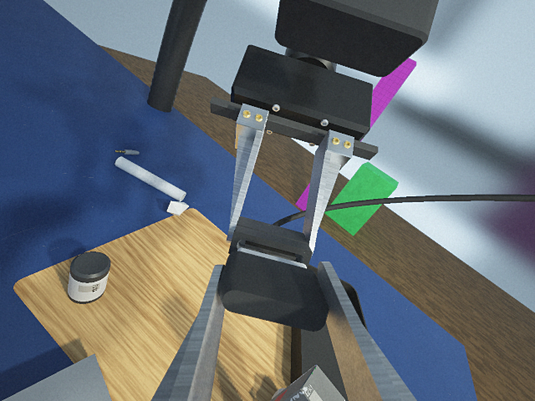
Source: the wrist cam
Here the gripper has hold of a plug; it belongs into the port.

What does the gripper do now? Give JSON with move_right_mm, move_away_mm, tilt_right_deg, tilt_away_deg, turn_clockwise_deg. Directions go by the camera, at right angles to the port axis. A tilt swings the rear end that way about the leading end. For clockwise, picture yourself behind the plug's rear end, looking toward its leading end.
{"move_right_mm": -0.3, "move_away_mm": -0.1, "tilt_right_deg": 0, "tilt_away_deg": 0, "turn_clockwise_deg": 0}

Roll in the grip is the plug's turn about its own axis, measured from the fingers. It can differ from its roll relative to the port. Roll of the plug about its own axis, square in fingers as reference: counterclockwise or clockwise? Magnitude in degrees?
Clockwise, 17°
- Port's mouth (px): (270, 252)
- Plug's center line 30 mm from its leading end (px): (274, 299)
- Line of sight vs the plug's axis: 26°
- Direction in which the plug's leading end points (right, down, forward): [-0.01, -0.21, 0.98]
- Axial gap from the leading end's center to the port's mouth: 8.6 mm
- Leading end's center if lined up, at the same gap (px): (270, 260)
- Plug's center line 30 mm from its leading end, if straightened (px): (273, 300)
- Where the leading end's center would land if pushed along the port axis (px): (271, 252)
